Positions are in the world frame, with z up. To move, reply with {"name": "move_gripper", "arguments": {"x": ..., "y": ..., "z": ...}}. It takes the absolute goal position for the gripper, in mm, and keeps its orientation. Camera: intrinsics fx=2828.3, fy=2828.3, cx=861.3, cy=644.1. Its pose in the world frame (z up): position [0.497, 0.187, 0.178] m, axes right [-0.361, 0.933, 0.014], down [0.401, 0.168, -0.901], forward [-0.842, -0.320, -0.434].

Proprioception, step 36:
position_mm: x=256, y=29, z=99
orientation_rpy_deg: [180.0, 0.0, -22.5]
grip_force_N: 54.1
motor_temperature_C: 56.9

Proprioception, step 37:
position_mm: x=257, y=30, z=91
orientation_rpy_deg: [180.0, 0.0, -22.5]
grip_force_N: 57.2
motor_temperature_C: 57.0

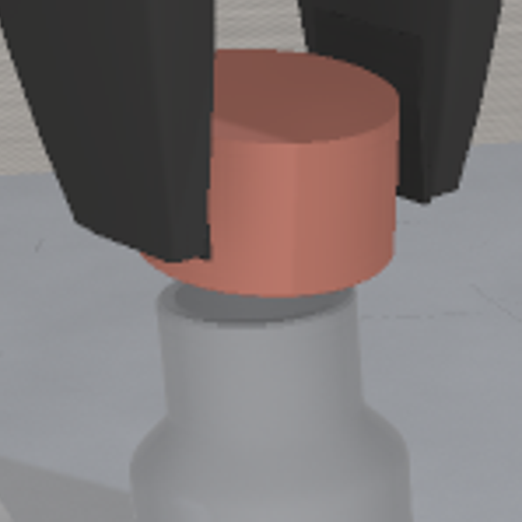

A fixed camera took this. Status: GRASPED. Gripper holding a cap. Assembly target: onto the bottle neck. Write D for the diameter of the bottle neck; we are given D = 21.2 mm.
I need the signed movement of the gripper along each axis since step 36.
x=1, y=1, z=-8
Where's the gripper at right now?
x=257, y=30, z=91
